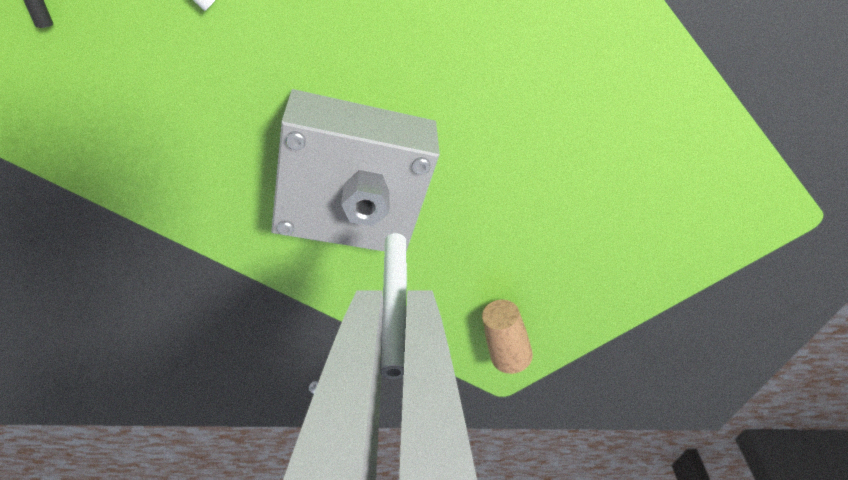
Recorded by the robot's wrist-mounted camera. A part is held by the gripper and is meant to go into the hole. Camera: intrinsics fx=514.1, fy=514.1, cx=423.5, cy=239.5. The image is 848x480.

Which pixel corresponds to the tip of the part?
x=395, y=241
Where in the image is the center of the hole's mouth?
x=365, y=209
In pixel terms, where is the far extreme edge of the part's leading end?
x=394, y=248
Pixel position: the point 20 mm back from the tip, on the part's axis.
x=394, y=288
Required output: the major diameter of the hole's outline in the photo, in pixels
20 px
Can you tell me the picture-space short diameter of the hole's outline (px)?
16 px
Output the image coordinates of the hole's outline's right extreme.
x=375, y=209
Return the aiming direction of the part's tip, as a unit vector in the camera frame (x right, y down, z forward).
[-0.03, -0.70, 0.71]
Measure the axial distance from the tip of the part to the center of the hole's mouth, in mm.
20.9 mm
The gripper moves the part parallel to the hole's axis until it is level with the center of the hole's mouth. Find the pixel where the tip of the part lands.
x=395, y=201
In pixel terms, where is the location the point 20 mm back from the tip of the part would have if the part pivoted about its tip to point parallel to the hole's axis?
x=395, y=287
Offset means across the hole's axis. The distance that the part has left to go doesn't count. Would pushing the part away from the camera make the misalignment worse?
No
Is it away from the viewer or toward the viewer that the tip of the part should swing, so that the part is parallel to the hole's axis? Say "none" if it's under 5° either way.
none
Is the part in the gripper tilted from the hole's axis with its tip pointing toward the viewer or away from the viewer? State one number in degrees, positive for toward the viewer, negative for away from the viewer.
1
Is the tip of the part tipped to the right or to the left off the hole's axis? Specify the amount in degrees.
0°
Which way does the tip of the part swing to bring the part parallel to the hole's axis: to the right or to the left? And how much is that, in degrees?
0°
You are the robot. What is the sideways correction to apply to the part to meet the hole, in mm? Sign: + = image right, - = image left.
-10.6 mm
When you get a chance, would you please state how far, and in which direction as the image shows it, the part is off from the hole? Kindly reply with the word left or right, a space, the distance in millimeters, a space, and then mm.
right 10.6 mm
